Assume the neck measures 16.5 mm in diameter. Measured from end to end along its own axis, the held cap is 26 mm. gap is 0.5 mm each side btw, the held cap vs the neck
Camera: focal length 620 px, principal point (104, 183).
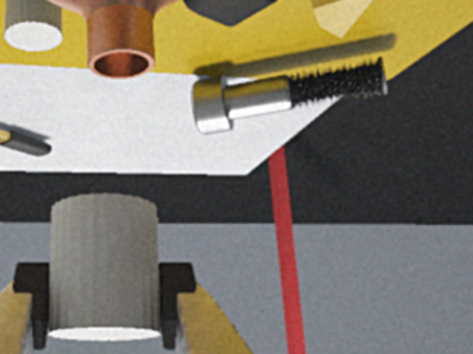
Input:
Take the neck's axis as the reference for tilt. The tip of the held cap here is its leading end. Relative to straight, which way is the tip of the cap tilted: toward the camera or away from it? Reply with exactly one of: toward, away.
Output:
away

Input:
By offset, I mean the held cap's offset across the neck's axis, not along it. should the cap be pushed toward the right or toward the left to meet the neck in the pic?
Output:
toward the right

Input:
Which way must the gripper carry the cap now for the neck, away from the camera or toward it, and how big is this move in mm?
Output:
Away from the camera, 5.7 mm.

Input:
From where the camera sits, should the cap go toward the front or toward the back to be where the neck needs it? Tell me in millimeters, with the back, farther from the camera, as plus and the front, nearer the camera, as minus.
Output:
+5.7 mm
